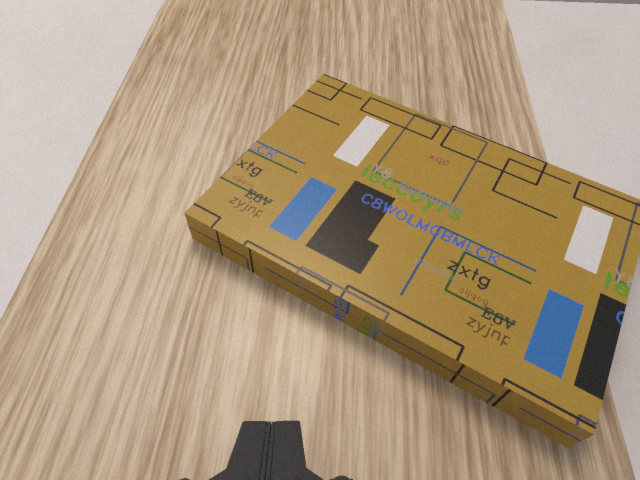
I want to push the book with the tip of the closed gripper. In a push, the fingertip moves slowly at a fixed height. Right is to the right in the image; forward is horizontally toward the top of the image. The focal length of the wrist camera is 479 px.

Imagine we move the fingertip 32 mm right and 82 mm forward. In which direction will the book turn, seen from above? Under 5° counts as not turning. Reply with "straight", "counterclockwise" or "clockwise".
clockwise

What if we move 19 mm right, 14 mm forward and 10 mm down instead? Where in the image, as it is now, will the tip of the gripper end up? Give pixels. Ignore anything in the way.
(324, 418)
